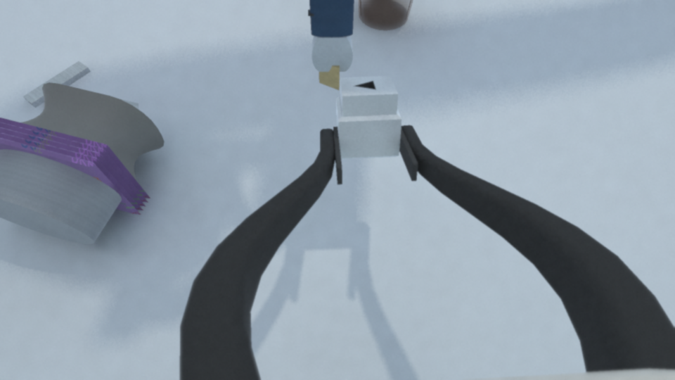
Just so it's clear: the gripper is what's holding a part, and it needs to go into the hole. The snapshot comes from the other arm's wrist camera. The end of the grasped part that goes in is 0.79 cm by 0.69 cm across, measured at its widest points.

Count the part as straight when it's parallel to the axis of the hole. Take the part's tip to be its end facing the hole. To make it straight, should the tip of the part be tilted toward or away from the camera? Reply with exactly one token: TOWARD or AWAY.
TOWARD

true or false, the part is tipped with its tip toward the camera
false

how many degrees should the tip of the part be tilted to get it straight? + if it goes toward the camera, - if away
+20.2°

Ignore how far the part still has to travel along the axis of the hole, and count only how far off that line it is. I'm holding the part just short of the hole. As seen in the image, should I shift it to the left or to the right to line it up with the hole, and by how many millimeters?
To the right, 12.1 mm

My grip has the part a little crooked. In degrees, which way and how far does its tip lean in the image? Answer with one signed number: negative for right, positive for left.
2.1°
